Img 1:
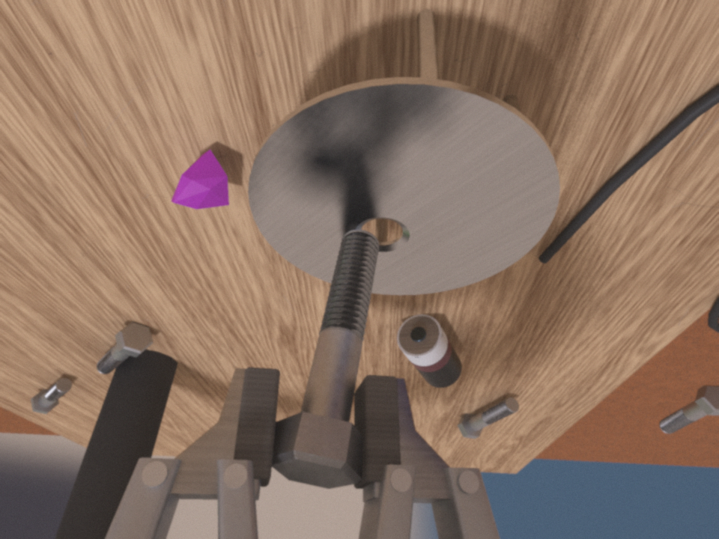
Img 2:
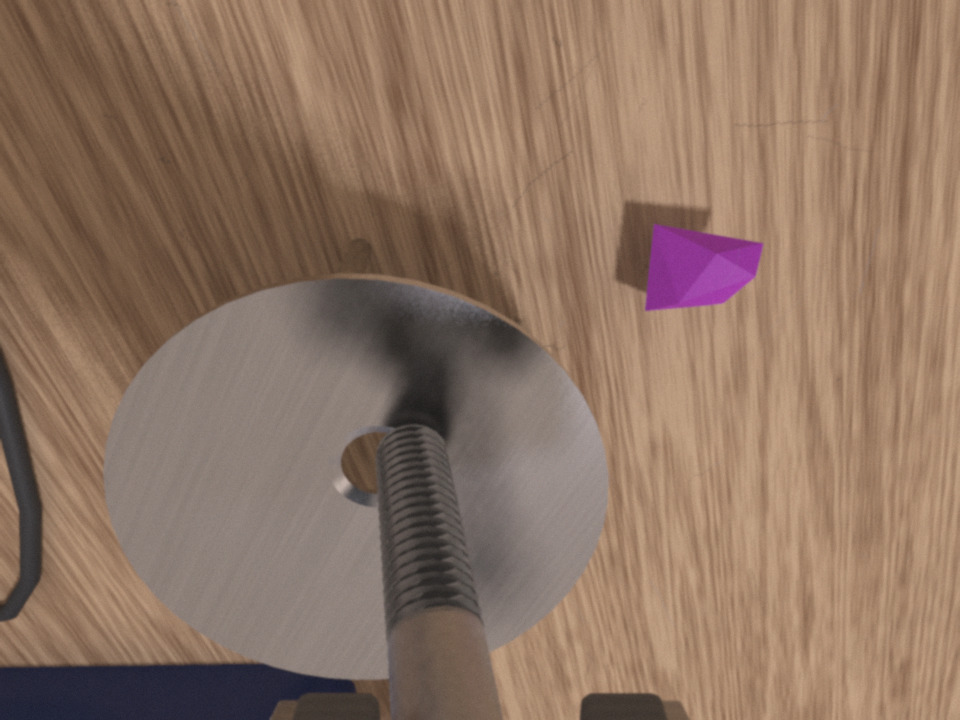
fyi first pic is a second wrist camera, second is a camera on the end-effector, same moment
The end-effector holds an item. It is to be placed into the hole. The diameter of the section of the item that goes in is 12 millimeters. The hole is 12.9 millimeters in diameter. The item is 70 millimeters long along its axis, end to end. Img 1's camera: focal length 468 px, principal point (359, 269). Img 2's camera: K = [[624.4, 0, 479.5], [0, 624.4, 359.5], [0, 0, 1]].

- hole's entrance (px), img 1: (381, 235)
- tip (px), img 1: (360, 242)
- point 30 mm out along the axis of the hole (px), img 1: (378, 322)
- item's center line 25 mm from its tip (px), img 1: (347, 307)
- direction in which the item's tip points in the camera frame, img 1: [0.15, -0.75, 0.64]
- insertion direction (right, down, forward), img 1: [0.06, -0.83, 0.56]
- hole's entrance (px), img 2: (378, 468)
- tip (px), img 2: (411, 451)
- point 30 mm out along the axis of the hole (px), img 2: (359, 607)
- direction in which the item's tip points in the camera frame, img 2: [-0.18, -0.50, 0.85]
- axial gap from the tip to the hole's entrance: 0.9 mm
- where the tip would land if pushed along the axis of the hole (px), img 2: (411, 448)
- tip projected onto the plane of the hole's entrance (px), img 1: (360, 239)

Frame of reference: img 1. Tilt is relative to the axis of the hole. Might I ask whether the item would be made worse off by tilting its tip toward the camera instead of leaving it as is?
No

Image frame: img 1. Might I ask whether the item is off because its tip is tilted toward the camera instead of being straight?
No

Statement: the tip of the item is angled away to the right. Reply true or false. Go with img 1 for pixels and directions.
true

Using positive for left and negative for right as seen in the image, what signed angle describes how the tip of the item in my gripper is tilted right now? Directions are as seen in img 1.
-5°

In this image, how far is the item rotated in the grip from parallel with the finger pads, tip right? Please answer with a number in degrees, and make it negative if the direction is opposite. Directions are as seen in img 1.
+10

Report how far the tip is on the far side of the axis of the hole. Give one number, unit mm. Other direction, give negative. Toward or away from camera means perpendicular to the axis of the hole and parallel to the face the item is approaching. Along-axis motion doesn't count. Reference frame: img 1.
+2.7

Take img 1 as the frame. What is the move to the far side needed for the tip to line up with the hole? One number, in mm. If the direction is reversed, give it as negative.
-2.7
